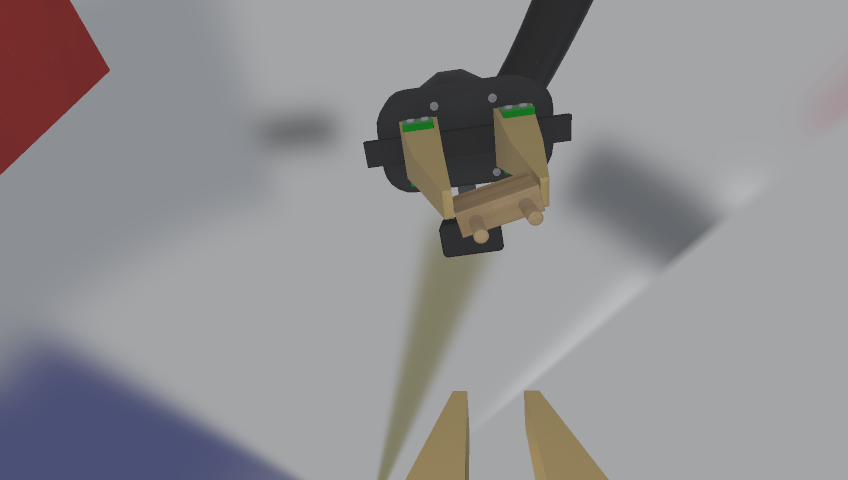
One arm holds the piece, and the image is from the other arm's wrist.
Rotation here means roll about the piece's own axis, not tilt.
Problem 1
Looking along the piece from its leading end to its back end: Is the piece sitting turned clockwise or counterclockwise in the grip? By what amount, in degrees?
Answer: Counterclockwise, 12 degrees

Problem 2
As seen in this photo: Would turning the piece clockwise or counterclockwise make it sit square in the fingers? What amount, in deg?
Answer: Clockwise, 12 degrees

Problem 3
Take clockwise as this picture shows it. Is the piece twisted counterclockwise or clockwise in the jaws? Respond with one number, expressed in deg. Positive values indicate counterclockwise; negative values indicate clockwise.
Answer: 12

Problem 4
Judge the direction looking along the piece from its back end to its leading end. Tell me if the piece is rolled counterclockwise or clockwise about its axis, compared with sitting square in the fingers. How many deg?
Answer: Clockwise, 12 degrees
